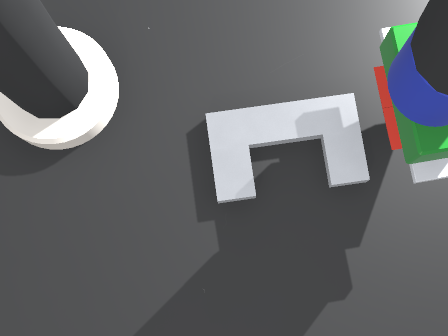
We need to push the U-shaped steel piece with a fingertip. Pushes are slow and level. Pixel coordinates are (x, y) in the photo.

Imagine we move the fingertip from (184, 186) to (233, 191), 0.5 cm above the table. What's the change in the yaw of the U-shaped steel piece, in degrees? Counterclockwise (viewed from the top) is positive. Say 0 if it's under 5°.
10
